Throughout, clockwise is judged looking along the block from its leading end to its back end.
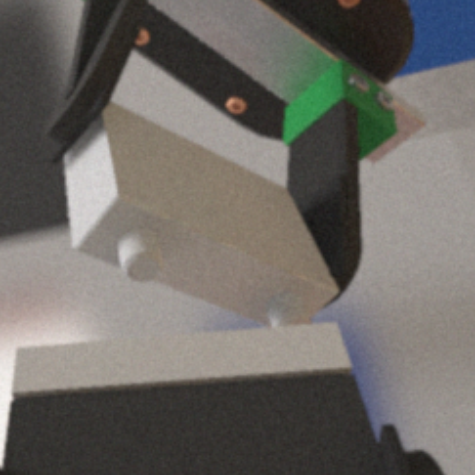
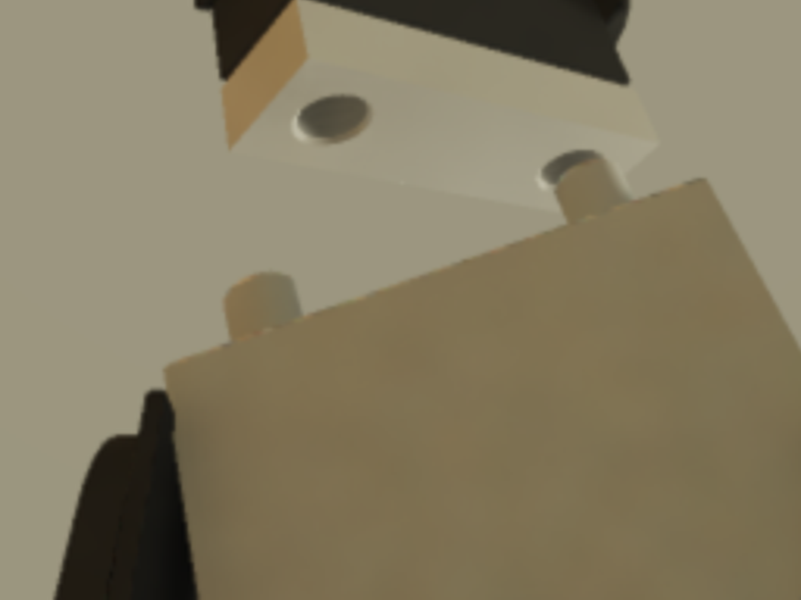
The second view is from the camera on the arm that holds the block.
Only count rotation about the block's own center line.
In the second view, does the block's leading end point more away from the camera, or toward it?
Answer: away
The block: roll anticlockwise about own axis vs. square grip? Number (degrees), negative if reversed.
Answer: 2
